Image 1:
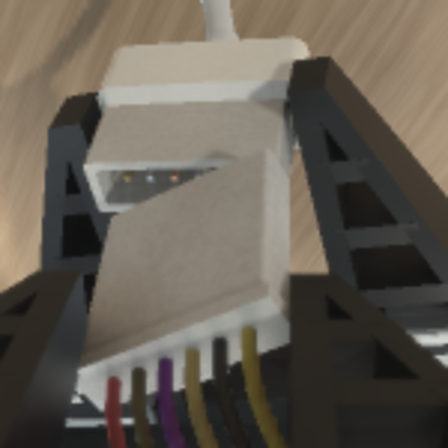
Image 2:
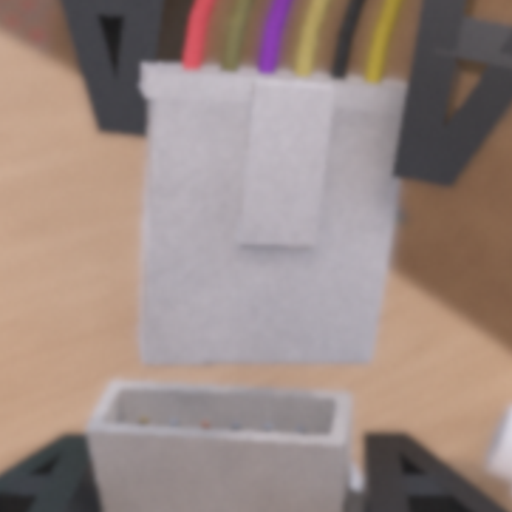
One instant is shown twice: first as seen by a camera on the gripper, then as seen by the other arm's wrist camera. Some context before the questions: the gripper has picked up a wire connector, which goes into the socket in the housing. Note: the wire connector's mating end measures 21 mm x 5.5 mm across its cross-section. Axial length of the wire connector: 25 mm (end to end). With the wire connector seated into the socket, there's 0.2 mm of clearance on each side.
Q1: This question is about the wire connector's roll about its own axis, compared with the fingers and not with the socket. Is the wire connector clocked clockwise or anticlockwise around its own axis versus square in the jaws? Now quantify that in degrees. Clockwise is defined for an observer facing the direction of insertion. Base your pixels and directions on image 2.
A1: 29° anticlockwise
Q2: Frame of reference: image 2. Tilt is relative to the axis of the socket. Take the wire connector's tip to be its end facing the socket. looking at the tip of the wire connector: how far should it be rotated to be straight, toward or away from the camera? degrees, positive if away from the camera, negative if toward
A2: +6°
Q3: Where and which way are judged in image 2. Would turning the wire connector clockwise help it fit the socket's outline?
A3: Yes.
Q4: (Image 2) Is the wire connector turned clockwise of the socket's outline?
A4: No.
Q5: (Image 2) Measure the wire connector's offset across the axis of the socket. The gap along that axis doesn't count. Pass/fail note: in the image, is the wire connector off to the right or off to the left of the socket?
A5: Off to the right
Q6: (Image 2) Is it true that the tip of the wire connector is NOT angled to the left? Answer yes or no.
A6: no
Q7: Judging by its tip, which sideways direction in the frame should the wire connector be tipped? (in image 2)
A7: Right
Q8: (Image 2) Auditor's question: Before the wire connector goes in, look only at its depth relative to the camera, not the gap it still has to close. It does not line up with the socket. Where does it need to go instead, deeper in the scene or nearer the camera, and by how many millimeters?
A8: Nearer the camera, 1.8 mm
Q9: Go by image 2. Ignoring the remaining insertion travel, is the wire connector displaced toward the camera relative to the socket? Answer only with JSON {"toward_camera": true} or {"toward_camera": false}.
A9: {"toward_camera": false}
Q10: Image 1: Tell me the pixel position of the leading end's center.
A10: (198, 198)
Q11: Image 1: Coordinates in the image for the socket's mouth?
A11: (183, 186)
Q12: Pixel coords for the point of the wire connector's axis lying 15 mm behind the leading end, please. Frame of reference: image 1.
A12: (187, 286)
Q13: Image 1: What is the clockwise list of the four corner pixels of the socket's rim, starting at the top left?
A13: (94, 171), (268, 166), (274, 202), (106, 205)
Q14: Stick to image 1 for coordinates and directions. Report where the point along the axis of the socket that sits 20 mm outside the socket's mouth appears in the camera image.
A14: (150, 317)
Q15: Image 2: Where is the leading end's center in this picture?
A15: (254, 352)
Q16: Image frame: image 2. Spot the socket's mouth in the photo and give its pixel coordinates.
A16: (219, 410)
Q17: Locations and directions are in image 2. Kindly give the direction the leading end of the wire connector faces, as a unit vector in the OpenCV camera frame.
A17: [-0.12, 0.84, 0.53]
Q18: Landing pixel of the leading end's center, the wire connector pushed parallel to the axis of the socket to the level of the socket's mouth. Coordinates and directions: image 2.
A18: (257, 396)
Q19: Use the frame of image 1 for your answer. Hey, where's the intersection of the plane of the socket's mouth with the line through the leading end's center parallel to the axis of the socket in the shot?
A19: (205, 169)
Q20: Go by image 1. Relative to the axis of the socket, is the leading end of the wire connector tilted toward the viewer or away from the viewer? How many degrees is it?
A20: 10° away
